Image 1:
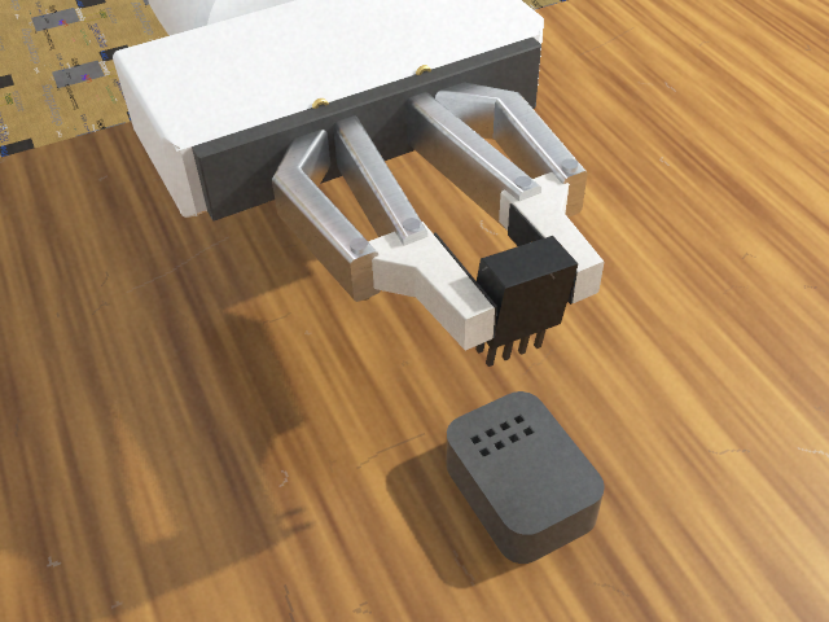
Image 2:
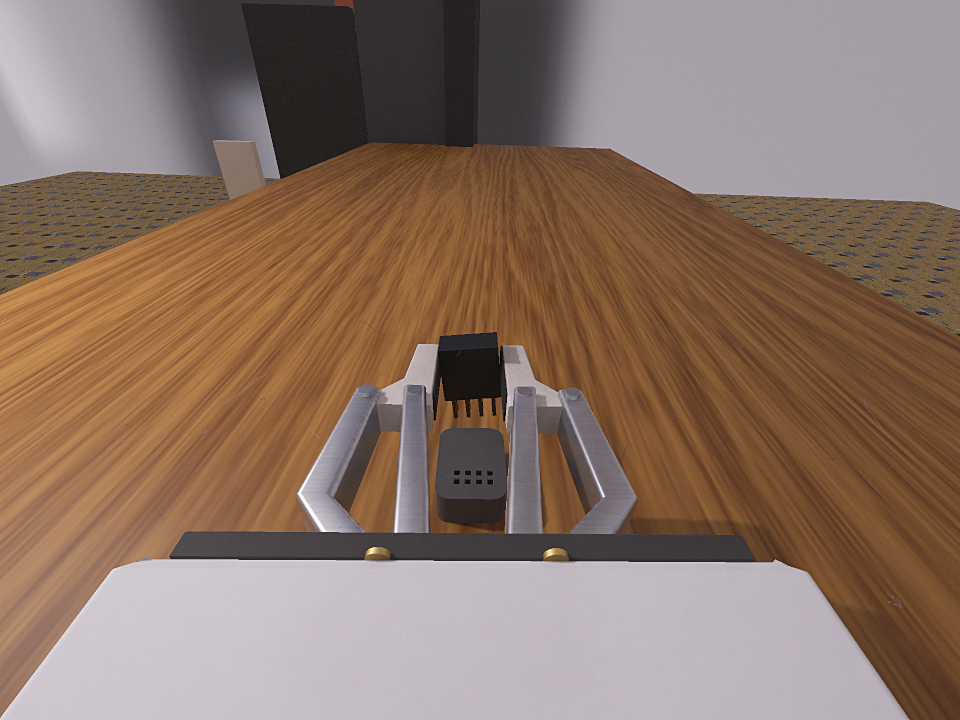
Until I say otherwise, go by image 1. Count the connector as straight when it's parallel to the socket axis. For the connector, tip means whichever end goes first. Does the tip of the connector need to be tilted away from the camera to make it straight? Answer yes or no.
yes
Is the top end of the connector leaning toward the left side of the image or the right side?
Right side
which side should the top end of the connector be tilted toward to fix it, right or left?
left
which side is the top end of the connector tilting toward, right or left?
right
